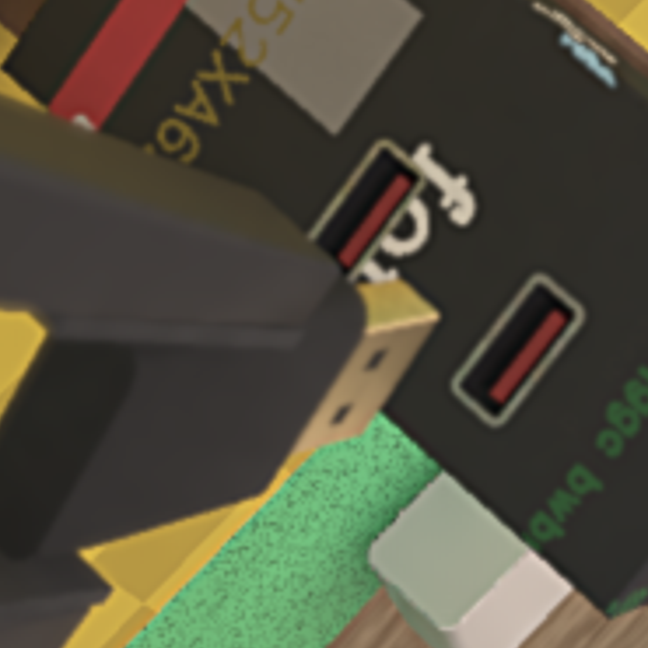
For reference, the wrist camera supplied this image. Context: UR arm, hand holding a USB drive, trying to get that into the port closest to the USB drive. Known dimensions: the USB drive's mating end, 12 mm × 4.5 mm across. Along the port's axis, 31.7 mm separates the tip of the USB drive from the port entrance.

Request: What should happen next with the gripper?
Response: Swing the USB drive's rear end 7° toward the top of the picture and 10° toward the viewer, pivoting on its tip. Shift the USB drive 1 mm away from the viewer. Then guide it straight in.
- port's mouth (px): [517, 350]
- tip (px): [380, 357]
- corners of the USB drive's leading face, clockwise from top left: [399, 276], [441, 315], [362, 436], [322, 397]
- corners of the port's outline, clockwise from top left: [539, 278], [579, 314], [496, 421], [456, 386]
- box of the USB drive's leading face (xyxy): [322, 276, 441, 436]
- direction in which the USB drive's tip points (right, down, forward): [0.46, -0.16, 0.87]
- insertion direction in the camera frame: [0.30, -0.04, 0.95]
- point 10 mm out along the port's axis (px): [476, 351]
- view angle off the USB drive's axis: 35°
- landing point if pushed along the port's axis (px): [527, 354]
